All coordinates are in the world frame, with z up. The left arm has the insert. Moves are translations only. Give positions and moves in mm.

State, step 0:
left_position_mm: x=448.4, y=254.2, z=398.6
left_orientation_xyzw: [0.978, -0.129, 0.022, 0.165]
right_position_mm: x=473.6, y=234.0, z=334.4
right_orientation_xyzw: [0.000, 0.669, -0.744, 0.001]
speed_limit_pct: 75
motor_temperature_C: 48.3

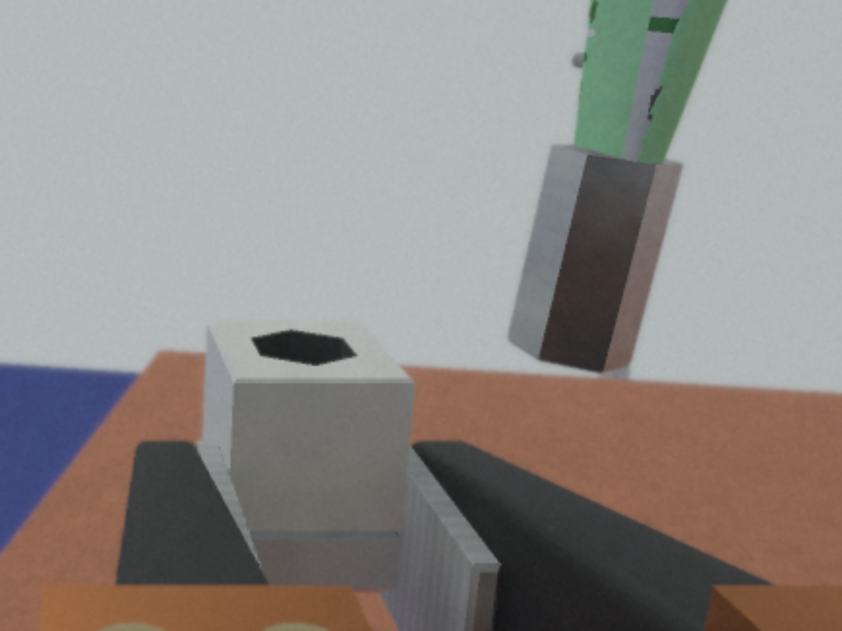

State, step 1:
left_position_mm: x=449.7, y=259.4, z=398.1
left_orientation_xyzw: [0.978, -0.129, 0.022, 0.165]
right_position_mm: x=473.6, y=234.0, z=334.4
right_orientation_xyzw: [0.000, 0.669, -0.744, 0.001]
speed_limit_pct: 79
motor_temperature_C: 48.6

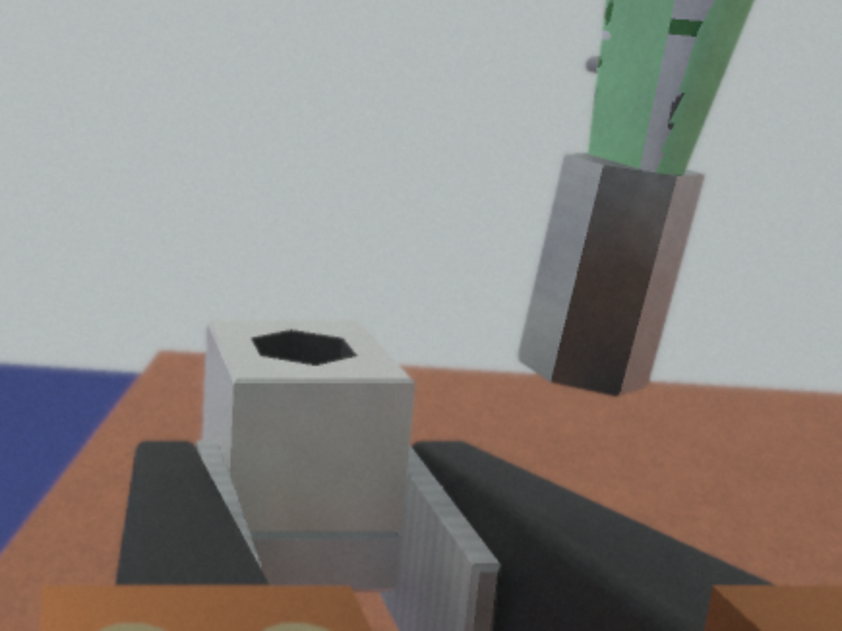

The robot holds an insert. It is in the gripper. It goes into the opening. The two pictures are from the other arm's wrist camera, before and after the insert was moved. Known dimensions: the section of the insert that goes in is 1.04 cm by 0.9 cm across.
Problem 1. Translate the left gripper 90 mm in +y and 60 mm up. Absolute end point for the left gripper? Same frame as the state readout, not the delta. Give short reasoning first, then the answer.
Now at x=449.7, y=259.4, z=398.1
Move by x=0.0, y=90.0, z=60.0
x: 449.7 + 0.0 = 449.7
y: 259.4 + 90.0 = 349.4
z: 398.1 + 60.0 = 458.1
Answer: x=449.7, y=349.4, z=458.1
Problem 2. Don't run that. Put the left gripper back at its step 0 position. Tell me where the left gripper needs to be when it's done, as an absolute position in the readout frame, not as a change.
x=448.4, y=254.2, z=398.6
